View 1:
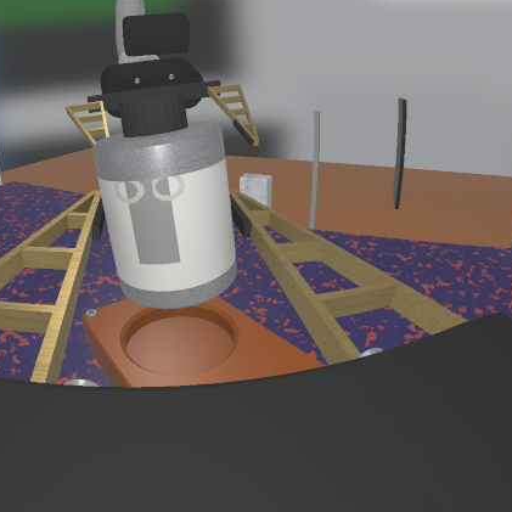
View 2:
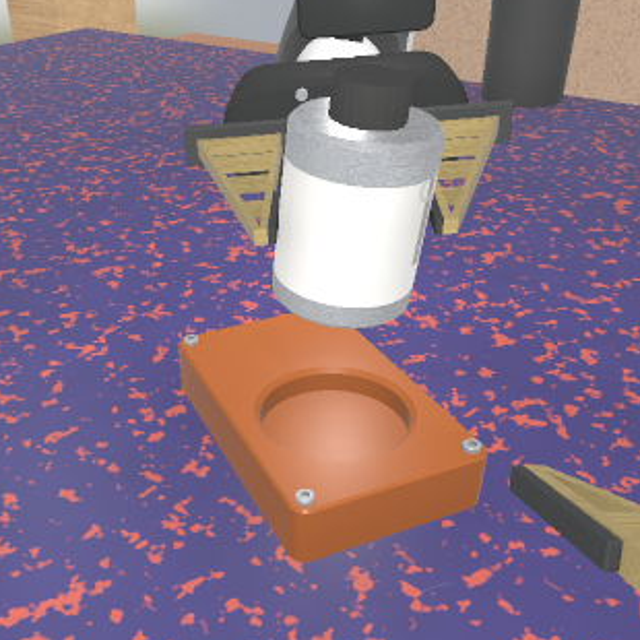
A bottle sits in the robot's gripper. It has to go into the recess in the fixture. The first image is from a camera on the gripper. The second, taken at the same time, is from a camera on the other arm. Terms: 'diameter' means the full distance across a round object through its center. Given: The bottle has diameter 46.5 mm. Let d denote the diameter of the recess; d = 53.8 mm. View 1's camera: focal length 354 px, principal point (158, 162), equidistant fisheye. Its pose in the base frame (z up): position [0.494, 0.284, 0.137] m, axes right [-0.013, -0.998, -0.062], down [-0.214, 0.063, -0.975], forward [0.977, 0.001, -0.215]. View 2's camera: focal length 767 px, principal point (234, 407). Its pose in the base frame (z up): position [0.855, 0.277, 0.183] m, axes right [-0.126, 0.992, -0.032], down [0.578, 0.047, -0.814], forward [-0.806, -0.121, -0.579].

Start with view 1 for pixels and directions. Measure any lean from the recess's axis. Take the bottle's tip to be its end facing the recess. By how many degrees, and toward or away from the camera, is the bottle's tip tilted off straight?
2 degrees, toward the camera.

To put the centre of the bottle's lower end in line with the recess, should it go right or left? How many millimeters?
Left, 1 mm

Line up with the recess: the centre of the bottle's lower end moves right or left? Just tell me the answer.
Left

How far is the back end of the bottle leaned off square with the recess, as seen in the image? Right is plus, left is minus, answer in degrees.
-5°

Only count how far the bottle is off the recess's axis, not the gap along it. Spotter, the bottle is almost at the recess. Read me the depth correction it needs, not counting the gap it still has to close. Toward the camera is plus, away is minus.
-12 mm
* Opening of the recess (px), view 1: (179, 333)
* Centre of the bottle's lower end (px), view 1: (179, 279)
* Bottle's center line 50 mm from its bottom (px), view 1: (160, 157)
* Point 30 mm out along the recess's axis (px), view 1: (177, 282)
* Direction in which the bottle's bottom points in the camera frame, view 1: [0.15, 0.97, 0.18]
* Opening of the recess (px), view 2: (334, 409)
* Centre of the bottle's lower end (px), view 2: (339, 295)
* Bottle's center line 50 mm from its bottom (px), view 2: (362, 149)
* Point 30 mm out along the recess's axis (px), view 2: (338, 337)
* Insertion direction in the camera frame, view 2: [0.03, 0.81, 0.58]
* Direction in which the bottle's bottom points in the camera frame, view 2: [-0.06, 0.79, 0.62]
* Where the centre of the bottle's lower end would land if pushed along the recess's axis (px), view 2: (334, 390)
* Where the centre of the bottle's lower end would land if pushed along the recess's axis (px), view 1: (181, 350)

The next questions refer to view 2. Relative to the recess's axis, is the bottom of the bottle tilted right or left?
Left

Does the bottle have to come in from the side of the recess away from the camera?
Yes

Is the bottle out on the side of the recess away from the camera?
Yes
